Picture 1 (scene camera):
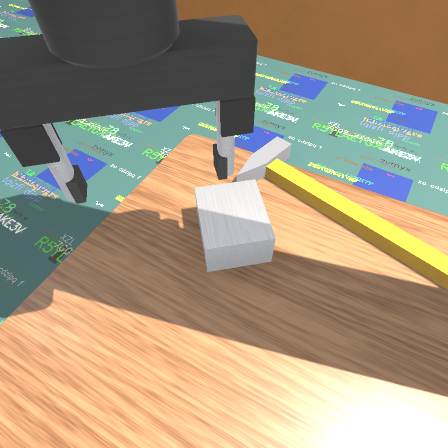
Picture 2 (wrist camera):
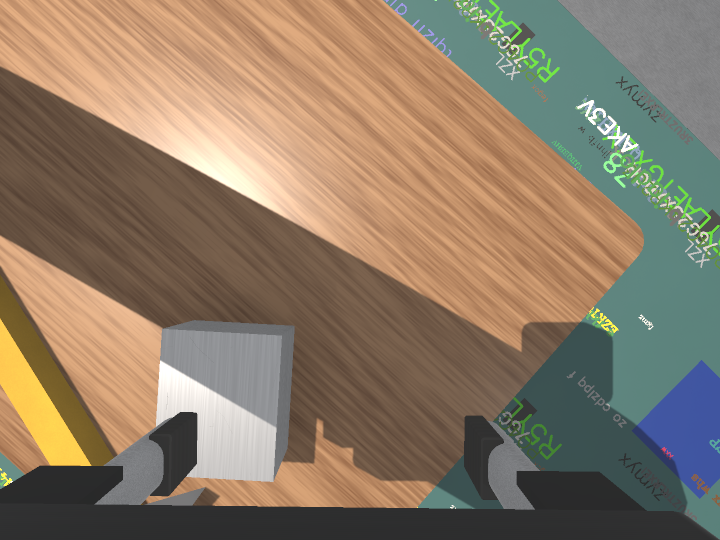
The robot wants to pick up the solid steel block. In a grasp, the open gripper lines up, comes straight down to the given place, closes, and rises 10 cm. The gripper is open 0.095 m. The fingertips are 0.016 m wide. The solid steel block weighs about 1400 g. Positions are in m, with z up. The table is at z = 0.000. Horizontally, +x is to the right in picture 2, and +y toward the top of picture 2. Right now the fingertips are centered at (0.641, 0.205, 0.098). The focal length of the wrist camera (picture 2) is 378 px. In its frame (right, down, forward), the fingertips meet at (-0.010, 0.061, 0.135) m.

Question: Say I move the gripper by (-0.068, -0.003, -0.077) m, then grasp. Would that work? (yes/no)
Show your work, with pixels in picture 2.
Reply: Open fingertips: (135, 384) and (305, 386)
Their height above the table: 0.021 m
Way in: clear.
The fingers overlap it by 0.017 m from their tips.
Width at the pads: 0.061 m
Once gripped, the pads press on it head-on.
Weight: about 1400 g
Center of mass: (230, 393), 0.006 m horizontally from the middle of where it's gripped
The pads can hold that.
Answer: yes

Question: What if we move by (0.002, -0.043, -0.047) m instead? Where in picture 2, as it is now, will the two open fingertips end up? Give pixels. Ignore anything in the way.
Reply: (244, 487) and (442, 489)

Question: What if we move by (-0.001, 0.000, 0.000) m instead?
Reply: (194, 438) and (460, 441)

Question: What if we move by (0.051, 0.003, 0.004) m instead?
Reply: (339, 435) and (614, 438)

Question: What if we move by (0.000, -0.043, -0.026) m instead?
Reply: (223, 514) and (447, 517)
